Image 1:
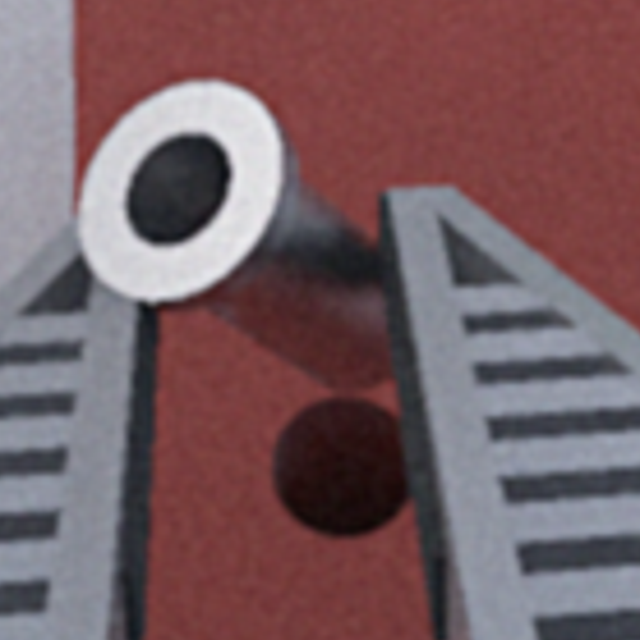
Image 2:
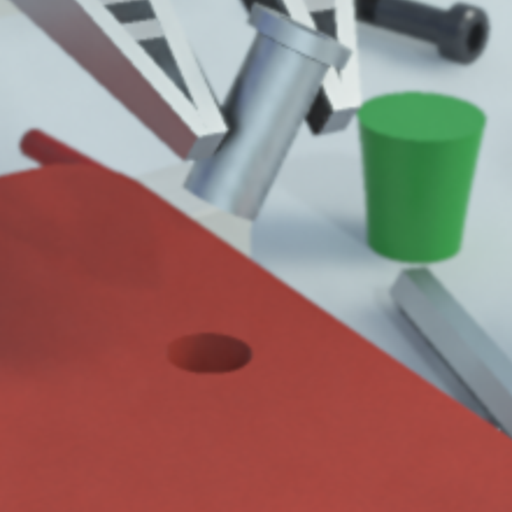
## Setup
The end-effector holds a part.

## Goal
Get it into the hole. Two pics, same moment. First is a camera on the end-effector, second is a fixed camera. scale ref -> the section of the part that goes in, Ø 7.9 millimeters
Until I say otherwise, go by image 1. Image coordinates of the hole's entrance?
[344, 466]
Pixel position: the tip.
[360, 321]
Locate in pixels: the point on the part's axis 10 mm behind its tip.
[271, 256]
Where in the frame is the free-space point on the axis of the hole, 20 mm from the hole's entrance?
[355, 334]
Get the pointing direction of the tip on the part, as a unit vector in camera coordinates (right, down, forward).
[0.41, 0.49, 0.76]
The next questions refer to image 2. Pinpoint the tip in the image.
[219, 202]
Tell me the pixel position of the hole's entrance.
[208, 353]
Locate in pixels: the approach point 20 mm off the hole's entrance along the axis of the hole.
[214, 170]
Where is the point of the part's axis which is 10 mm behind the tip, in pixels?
[263, 110]
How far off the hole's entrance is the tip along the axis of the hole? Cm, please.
1.74 cm
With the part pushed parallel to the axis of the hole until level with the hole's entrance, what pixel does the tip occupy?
[214, 361]
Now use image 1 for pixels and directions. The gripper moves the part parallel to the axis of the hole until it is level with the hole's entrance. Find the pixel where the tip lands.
[350, 435]
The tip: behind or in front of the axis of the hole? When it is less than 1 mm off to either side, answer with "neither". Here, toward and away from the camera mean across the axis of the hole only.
Behind
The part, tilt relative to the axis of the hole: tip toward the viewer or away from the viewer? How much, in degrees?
4.5° away
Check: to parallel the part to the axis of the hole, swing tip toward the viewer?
Yes
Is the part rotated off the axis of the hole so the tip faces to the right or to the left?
Right
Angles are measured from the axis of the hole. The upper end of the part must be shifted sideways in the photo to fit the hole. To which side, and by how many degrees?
Right, 28.2°
